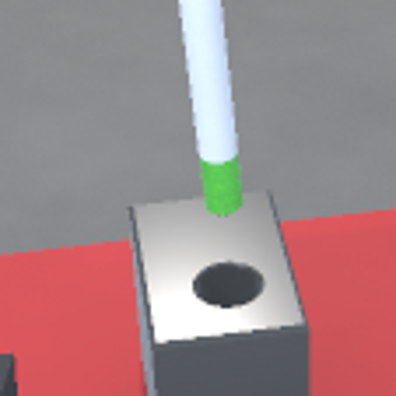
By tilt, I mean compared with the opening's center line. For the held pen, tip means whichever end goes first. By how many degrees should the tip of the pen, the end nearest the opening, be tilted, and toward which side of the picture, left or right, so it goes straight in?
3° to the left

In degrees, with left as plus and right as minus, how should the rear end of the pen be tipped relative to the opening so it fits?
-3°

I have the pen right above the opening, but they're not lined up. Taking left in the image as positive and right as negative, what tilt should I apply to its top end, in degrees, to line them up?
-3°
